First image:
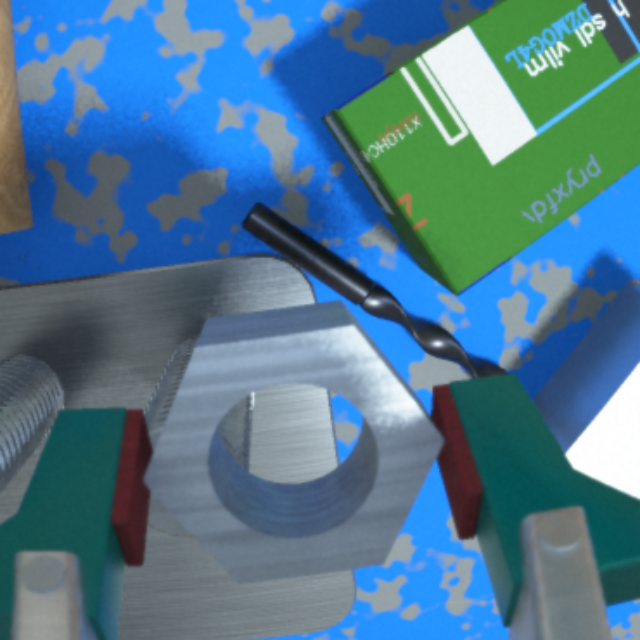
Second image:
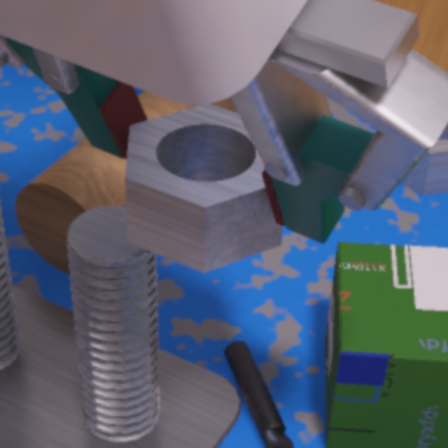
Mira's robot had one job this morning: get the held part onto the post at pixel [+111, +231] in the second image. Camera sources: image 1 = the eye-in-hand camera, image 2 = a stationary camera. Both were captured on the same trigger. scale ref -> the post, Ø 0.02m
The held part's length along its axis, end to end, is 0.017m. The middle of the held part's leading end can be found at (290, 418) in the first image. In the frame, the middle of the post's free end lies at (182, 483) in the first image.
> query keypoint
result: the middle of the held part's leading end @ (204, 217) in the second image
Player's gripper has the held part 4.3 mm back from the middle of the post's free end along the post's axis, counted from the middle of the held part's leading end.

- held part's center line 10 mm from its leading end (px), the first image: (291, 443)
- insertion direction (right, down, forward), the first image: [-0.04, -0.04, 1.00]
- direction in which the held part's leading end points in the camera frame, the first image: [-0.04, -0.04, 1.00]
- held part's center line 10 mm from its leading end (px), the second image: (205, 179)
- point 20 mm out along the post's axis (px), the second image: (106, 155)
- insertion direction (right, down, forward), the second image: [-0.03, 0.73, 0.68]
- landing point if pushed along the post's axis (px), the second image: (204, 233)
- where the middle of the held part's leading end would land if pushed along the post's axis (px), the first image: (289, 408)
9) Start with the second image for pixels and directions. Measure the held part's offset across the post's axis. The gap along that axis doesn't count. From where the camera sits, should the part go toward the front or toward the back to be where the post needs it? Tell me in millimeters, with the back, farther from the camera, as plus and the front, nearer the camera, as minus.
+1 mm
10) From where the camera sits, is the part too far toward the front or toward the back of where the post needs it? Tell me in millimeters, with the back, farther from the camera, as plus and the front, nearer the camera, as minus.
-1 mm
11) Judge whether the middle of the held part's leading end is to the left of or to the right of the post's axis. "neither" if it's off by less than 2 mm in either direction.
right
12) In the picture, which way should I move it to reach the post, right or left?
left
